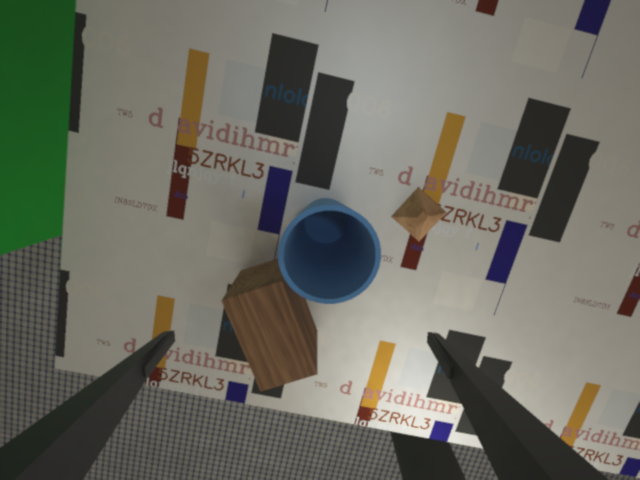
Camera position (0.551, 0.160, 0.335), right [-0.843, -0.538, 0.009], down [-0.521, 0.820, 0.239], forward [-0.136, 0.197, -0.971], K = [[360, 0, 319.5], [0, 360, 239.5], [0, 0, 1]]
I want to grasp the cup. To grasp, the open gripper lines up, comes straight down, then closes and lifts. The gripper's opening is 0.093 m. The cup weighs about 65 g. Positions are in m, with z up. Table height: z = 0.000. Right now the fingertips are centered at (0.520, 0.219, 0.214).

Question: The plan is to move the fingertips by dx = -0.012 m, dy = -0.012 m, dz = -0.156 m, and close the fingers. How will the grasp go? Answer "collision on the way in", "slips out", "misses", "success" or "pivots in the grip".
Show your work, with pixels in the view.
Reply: Open fingertips: (271, 232) and (389, 233)
Their height above the table: 0.058 m
Way in: clear.
The fingers overlap it by 0.055 m from their tips.
Width at the pads: 0.061 m
Once gripped, the pads press on it head-on.
Weight: about 65 g
Center of mass: (327, 235), 0.003 m horizontally from the middle of where it's gripped
The pads can hold that.
Answer: success
